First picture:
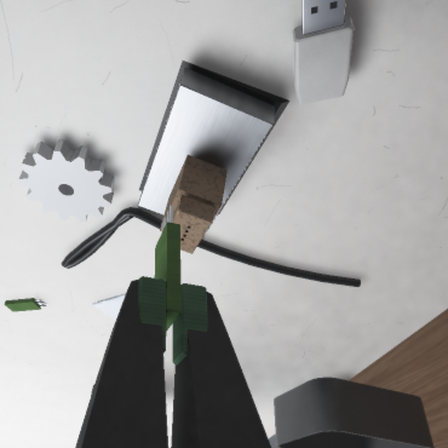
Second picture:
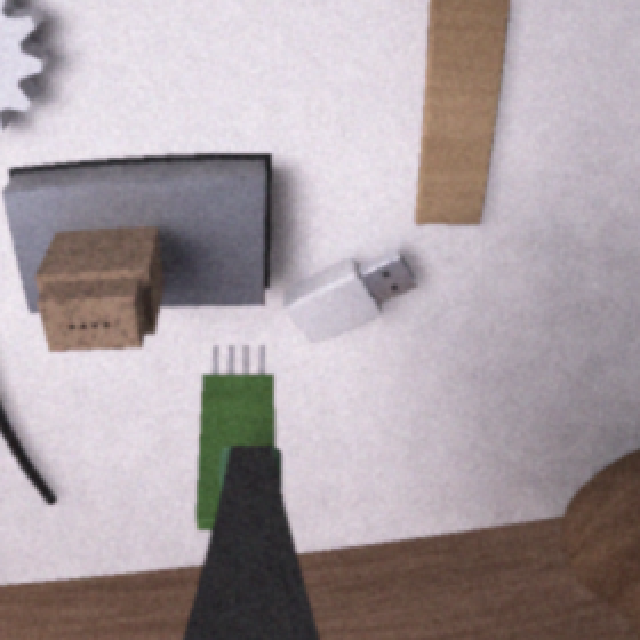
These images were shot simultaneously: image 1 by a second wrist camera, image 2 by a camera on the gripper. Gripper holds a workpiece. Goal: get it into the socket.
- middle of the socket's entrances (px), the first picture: (185, 233)
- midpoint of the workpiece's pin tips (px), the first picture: (167, 215)
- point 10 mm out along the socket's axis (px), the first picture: (181, 253)
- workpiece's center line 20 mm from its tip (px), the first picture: (167, 275)
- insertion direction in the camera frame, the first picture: [0.18, -0.81, 0.56]
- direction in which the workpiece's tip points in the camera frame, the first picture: [0.00, -0.86, 0.51]
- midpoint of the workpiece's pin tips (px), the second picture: (238, 346)
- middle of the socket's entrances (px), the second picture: (89, 326)
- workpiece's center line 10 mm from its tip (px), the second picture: (238, 394)
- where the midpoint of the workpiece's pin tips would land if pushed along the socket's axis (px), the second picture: (239, 269)
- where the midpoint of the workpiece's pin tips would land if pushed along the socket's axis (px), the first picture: (182, 158)

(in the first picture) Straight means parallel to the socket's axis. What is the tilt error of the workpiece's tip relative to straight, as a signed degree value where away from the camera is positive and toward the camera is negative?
-3°

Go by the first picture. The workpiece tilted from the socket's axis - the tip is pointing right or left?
left

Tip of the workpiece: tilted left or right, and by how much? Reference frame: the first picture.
Left by 11°

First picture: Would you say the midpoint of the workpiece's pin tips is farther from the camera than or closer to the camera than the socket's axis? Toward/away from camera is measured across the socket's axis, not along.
closer
